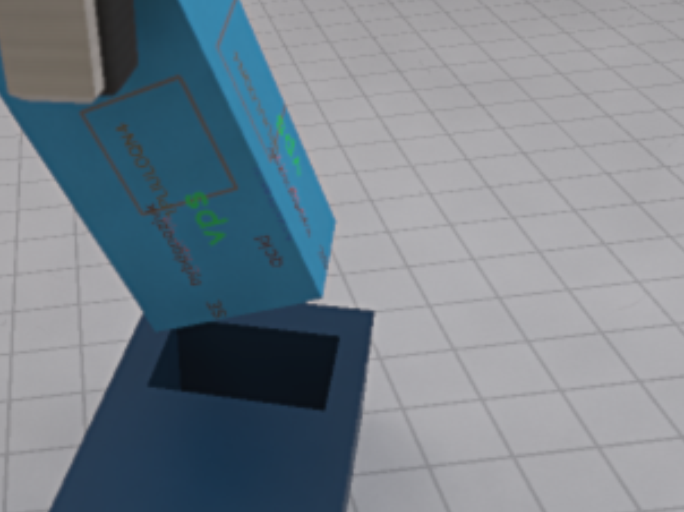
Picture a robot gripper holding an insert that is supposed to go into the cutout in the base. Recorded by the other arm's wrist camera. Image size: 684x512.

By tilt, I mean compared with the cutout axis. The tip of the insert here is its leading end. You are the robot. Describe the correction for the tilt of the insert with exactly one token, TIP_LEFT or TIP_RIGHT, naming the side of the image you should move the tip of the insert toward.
TIP_LEFT
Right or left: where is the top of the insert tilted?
left
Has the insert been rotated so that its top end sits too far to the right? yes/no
no
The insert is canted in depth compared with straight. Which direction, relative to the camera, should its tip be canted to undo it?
Toward the camera
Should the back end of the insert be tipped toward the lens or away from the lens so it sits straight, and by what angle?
Away from the lens, 3°
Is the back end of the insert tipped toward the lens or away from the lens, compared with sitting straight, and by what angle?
Toward the lens, 3°
